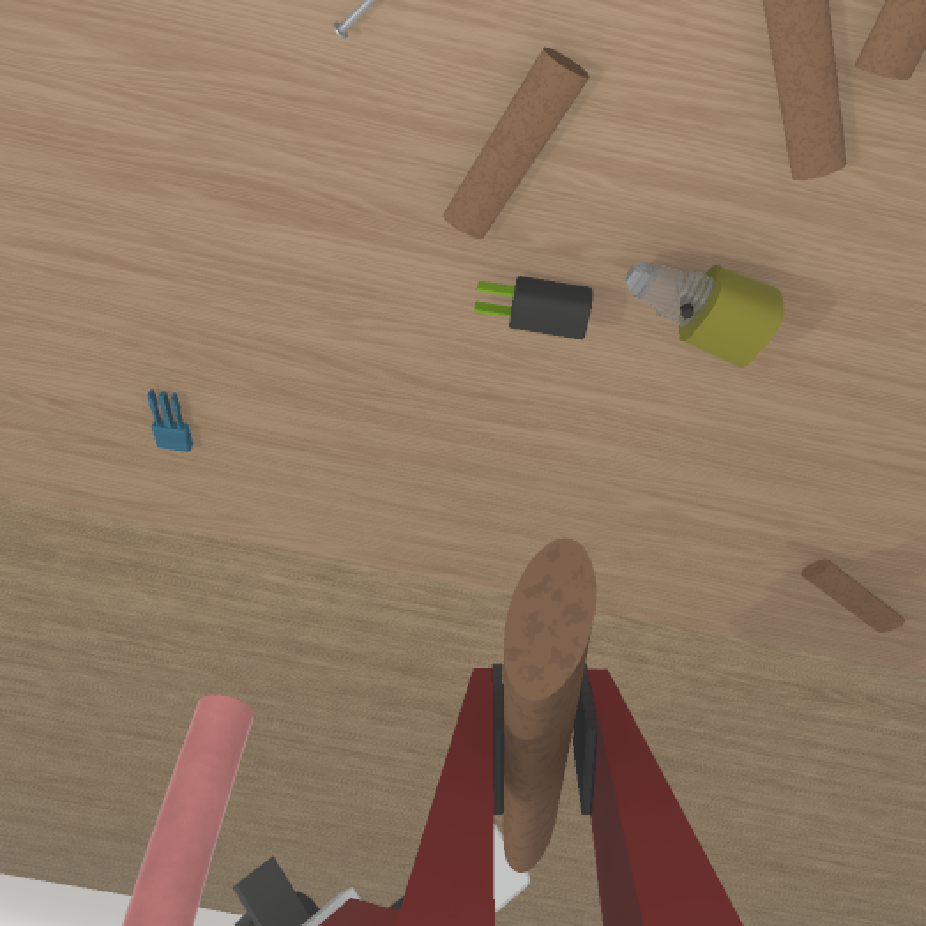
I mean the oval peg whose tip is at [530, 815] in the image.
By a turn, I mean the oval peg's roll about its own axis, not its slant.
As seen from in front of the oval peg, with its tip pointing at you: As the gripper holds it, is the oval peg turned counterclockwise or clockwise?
counterclockwise
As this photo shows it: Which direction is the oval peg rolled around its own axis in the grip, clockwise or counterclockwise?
clockwise
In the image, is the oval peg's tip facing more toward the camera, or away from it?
away
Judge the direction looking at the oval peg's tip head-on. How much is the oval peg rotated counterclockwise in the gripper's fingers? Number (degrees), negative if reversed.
+16
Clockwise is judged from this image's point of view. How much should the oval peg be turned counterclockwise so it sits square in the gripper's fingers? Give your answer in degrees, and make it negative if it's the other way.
+16
